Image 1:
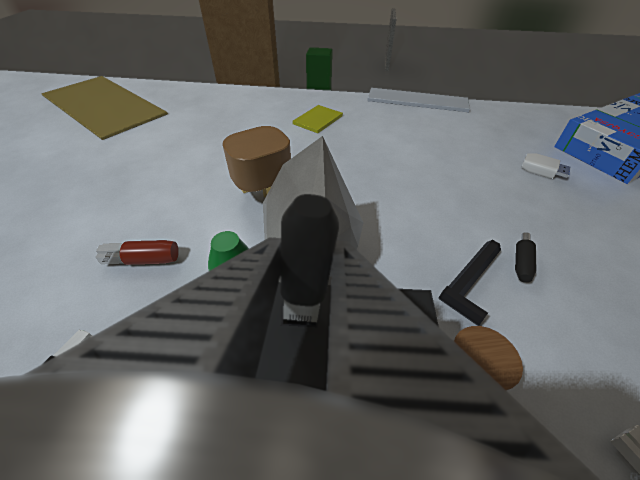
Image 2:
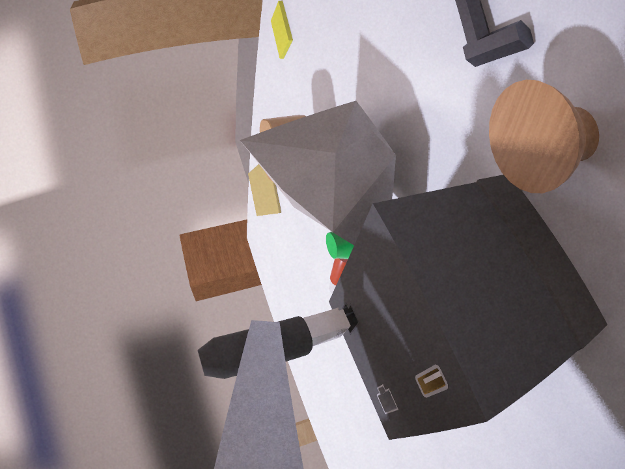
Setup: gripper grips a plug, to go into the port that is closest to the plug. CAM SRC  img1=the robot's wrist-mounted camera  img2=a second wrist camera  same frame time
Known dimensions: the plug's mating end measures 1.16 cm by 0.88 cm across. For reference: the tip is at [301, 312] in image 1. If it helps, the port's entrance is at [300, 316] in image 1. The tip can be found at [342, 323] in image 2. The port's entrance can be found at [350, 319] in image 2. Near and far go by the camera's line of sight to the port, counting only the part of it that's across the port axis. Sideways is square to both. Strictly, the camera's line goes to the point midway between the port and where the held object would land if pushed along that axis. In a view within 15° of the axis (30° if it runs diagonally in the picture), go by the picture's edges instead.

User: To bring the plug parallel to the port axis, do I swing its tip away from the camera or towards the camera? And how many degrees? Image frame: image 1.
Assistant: Towards, 1 deg
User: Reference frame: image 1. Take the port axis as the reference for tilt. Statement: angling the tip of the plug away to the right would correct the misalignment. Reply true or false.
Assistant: true
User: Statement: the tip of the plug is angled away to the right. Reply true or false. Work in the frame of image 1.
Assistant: false
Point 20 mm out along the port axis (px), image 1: [297, 284]
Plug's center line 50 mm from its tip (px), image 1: [311, 209]
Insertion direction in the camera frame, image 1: [-0.01, 0.70, 0.71]
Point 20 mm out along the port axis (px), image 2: [299, 336]
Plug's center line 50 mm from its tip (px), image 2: [204, 362]
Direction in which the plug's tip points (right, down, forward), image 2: [0.90, -0.17, 0.39]
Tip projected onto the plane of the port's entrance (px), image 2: [351, 320]
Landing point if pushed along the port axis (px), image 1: [301, 317]
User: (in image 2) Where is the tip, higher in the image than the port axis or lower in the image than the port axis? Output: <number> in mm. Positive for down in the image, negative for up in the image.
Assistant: 0.4
